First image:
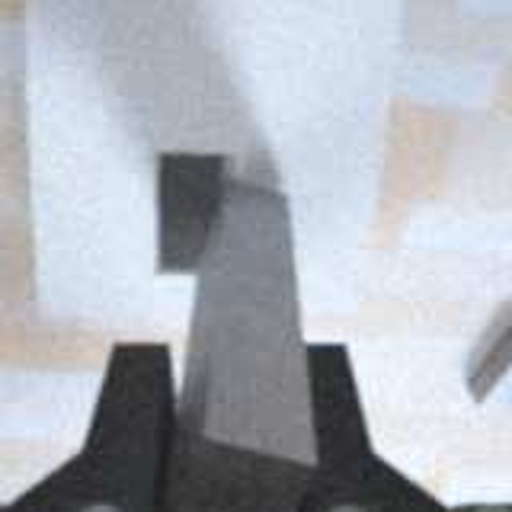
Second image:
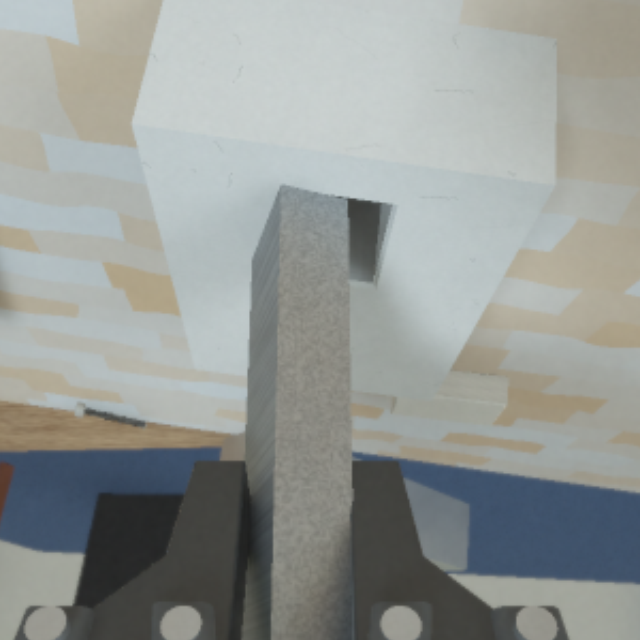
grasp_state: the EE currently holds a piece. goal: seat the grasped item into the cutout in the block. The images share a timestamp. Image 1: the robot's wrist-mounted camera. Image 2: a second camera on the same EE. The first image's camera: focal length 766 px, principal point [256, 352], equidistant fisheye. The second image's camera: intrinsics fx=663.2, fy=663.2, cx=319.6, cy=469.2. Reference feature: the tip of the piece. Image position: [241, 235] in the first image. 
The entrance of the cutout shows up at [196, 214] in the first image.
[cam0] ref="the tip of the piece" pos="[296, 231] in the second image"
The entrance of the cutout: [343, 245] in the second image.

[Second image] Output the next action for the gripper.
Tilt the piece's rear end 7° left, pivoting on its tip. Twist it 15° counterclockwise, as seen from its rear end. Shift the piece 8.1 mm right and 3.3 mm farther from the camera. Then guide it straight in.
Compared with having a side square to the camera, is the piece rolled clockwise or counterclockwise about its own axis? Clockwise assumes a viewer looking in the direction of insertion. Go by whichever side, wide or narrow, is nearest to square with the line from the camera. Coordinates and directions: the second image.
Clockwise
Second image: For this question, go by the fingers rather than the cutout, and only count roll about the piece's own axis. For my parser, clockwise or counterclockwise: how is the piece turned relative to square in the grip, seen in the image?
clockwise
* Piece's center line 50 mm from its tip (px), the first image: [234, 400]
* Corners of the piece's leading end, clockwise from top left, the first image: [229, 176], [288, 195], [253, 290], [196, 273]
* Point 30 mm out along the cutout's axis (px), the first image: [206, 291]
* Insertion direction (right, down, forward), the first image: [-0.12, -0.52, 0.85]
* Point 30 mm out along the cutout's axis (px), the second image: [323, 404]
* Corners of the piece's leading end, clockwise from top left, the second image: [281, 184], [347, 199], [310, 270], [252, 259]
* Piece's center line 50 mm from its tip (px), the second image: [293, 525]
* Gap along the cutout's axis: 1.1 mm
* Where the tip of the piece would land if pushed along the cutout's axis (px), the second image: [297, 225]
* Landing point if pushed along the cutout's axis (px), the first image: [240, 232]
